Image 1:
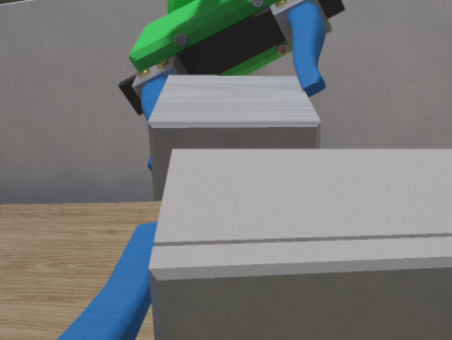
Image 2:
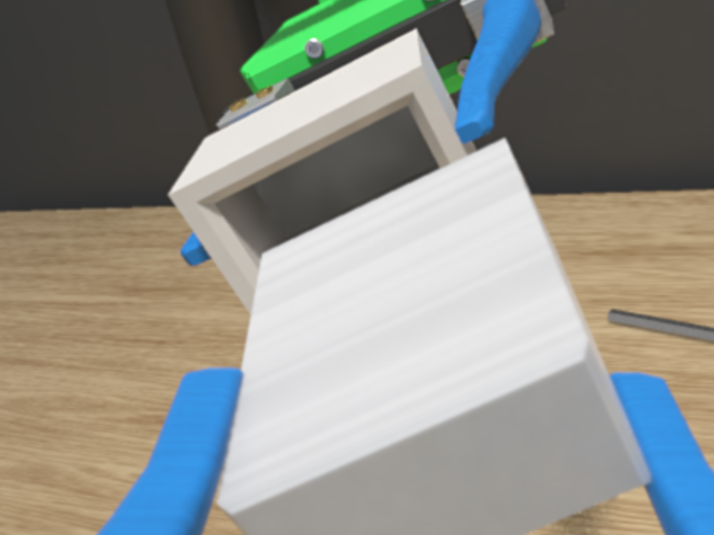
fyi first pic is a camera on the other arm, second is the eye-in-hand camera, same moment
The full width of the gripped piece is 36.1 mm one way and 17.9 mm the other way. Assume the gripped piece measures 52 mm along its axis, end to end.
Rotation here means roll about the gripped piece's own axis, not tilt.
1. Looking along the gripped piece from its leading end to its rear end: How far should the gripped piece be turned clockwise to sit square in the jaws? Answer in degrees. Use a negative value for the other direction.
-28.2
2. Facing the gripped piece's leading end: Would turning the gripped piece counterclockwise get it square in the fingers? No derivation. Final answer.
yes
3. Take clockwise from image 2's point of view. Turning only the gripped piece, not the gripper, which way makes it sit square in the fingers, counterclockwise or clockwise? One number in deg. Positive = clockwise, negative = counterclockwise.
28.2
